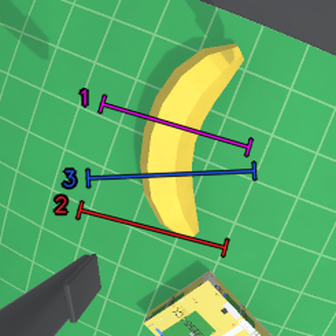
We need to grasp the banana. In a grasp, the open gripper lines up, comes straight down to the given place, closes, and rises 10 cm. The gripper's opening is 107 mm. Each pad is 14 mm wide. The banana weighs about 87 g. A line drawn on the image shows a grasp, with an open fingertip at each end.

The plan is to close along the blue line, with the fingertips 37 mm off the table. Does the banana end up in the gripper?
No.
